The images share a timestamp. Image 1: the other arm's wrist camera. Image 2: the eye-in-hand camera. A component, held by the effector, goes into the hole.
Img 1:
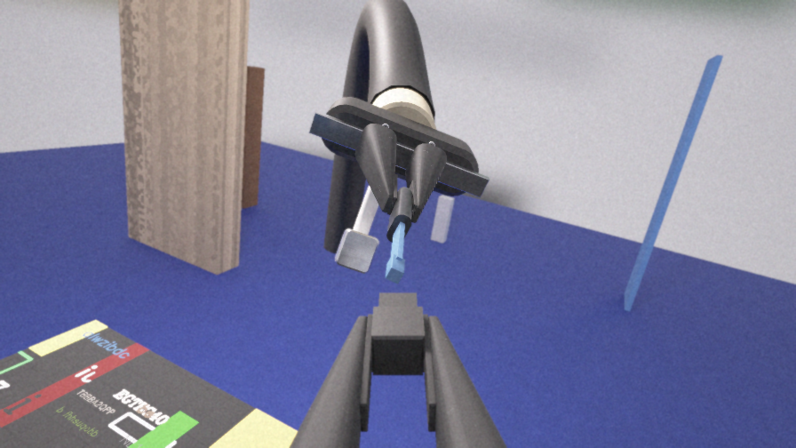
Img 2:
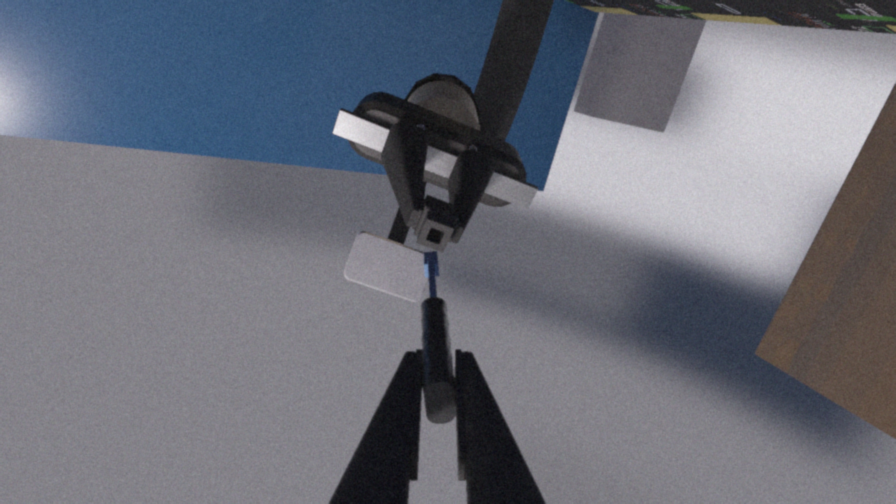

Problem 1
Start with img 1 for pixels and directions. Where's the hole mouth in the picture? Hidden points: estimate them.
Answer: [398, 307]
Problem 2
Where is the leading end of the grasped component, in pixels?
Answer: [394, 276]
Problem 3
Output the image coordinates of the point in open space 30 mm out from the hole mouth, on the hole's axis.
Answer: [398, 261]
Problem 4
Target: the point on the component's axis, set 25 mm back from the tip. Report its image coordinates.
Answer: [397, 246]
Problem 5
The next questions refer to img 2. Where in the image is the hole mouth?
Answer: [435, 236]
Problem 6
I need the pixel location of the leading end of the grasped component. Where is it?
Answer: [430, 257]
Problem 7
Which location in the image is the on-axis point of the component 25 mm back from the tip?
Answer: [432, 289]
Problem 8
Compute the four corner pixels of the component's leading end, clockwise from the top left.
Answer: [423, 251], [437, 250], [438, 263], [424, 264]
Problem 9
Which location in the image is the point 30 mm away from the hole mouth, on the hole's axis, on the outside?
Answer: [433, 271]
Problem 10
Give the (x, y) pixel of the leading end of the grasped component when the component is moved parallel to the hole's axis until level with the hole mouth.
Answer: [432, 236]
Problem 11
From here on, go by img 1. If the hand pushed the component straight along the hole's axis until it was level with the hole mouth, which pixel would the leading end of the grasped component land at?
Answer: [394, 306]
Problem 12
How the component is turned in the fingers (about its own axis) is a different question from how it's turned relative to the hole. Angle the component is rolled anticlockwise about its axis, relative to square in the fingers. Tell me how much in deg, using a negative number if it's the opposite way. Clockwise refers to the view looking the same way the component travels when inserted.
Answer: 4.4
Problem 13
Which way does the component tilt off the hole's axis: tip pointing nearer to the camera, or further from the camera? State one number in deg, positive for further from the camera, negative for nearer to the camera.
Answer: -2.5
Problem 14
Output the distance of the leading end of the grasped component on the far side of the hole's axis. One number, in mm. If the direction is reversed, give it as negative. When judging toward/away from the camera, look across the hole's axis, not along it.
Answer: -0.4
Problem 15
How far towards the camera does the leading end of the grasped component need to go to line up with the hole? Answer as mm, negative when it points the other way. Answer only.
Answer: -0.4
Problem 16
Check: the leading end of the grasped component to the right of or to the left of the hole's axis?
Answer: left
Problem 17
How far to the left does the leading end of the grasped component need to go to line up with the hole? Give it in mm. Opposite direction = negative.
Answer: -1.3
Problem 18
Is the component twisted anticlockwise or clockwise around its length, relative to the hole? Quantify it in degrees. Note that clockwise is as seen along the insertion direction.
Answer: 25.9° anticlockwise
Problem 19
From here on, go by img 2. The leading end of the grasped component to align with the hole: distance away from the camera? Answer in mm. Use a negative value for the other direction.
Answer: 0.0
